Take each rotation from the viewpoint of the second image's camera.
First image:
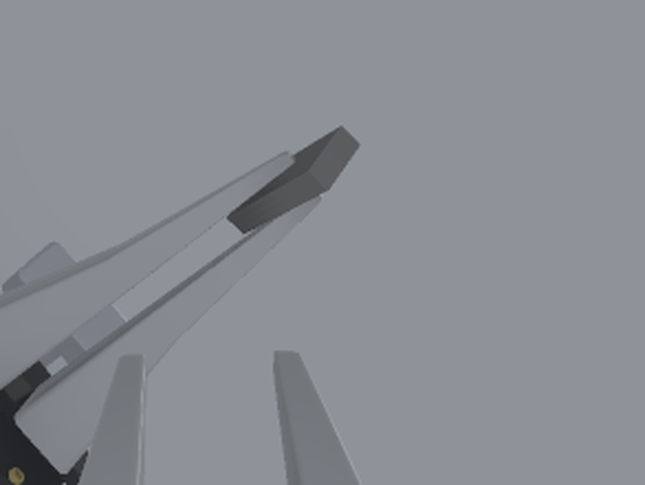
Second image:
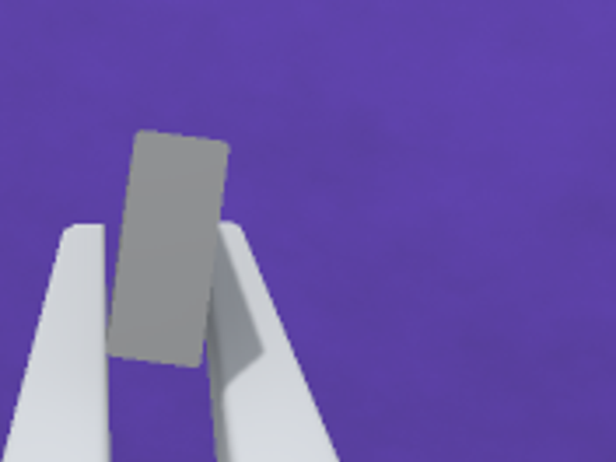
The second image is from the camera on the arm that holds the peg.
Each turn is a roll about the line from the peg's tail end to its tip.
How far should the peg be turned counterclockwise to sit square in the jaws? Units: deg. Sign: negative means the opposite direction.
9
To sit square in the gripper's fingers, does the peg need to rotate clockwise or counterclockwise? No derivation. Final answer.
Counterclockwise
